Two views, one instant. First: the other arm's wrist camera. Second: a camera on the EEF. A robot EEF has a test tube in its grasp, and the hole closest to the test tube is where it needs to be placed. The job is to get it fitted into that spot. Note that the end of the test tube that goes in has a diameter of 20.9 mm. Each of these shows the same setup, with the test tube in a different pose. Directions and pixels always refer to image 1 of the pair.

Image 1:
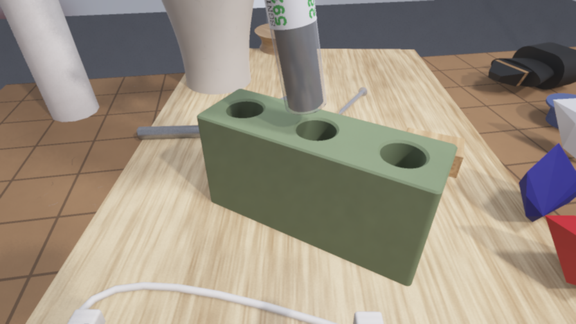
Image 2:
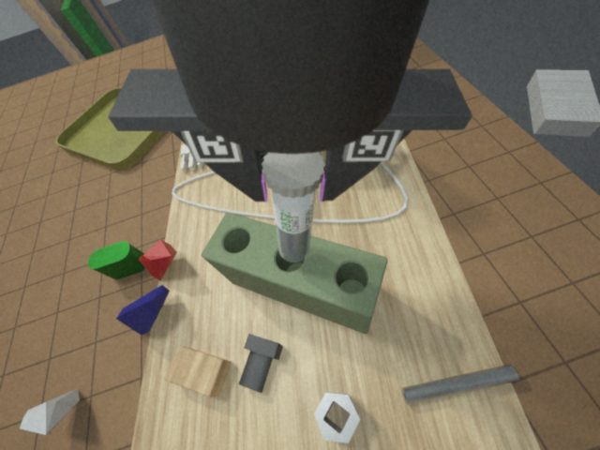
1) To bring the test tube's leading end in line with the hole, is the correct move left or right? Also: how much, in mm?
5.7 mm right

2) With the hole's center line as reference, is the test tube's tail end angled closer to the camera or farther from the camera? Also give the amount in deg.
1° farther
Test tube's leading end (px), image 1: (306, 106)
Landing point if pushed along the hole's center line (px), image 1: (305, 127)

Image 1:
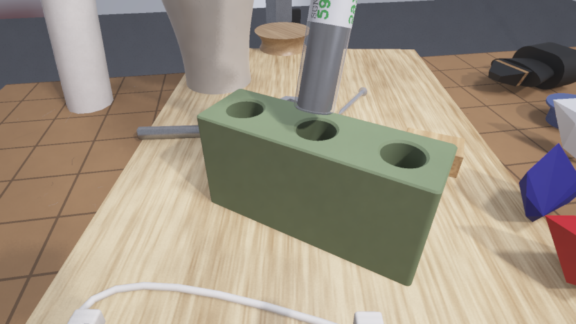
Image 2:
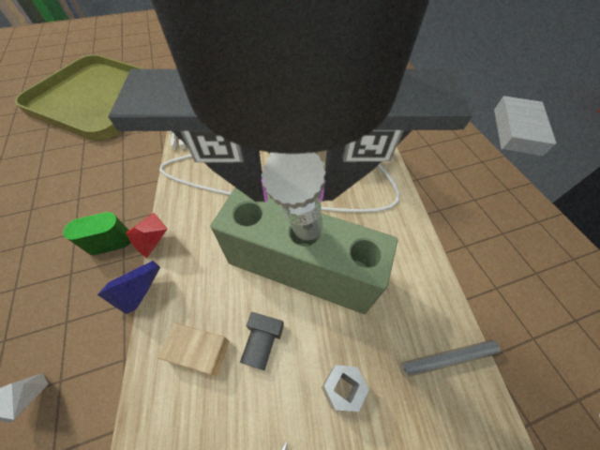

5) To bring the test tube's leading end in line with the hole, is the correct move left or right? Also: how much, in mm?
1.8 mm right

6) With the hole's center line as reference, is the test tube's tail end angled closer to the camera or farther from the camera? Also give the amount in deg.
17° farther
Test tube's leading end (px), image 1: (313, 110)
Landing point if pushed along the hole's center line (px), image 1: (312, 127)

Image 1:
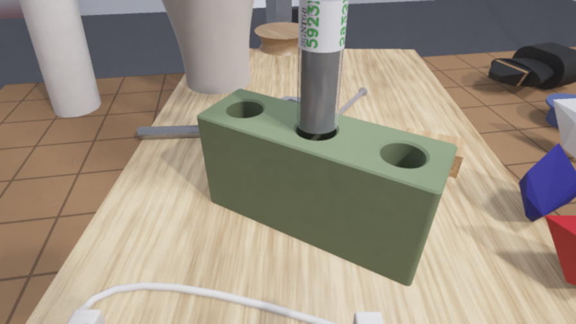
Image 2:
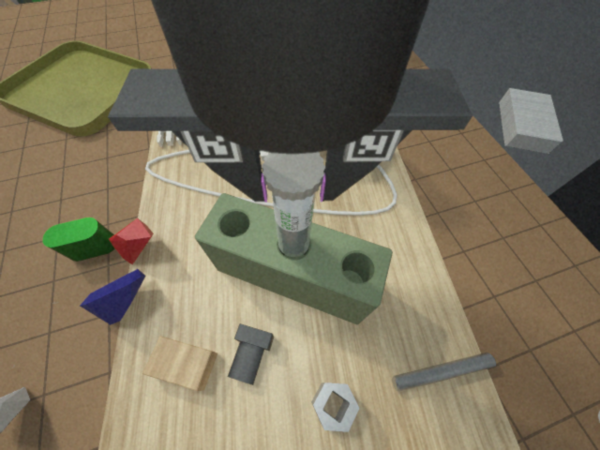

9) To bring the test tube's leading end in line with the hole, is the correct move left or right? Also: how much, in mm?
0.2 mm left

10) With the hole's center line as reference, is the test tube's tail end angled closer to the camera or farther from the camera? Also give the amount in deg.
3° farther
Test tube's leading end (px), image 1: (316, 125)
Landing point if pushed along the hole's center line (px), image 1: (316, 128)

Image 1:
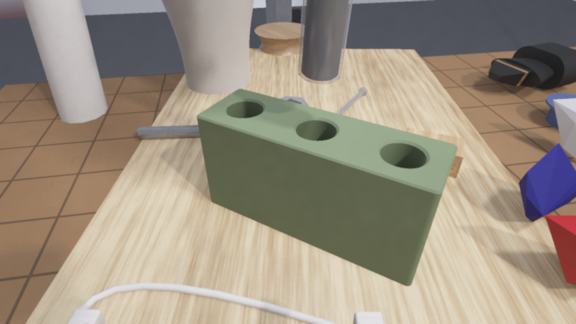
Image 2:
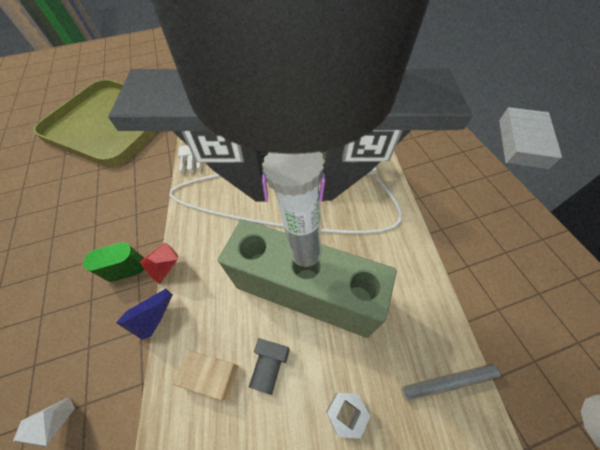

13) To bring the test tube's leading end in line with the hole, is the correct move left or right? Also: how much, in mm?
0.0 mm

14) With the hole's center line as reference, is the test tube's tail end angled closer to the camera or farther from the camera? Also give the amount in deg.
2° closer
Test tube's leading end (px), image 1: (319, 75)
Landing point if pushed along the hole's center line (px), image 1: (316, 125)

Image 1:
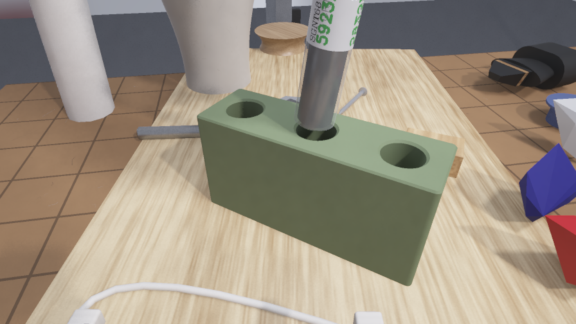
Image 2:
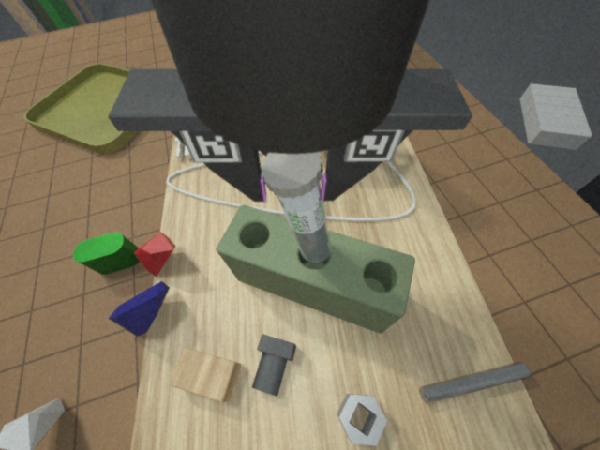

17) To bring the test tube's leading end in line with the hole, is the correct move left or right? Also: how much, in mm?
1.4 mm right

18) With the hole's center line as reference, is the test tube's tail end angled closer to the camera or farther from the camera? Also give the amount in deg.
1° closer
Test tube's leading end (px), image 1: (313, 121)
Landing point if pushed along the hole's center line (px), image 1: (313, 129)

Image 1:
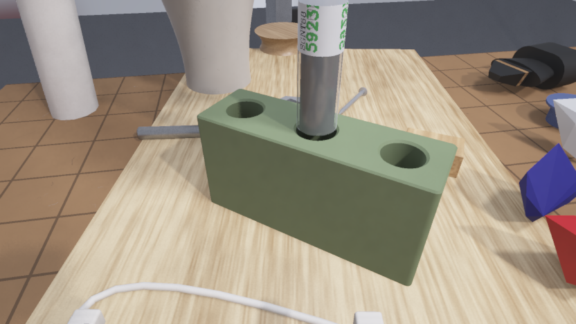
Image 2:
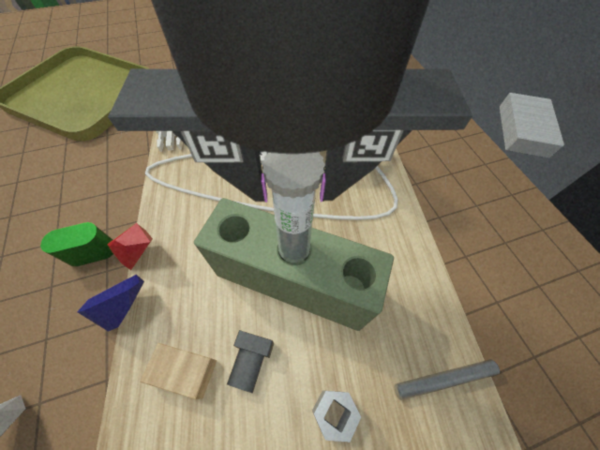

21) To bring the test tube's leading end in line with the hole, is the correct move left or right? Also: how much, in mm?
0.0 mm

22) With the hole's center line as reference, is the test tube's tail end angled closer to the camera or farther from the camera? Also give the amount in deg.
0°
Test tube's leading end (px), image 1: (316, 126)
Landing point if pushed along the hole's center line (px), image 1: (316, 128)
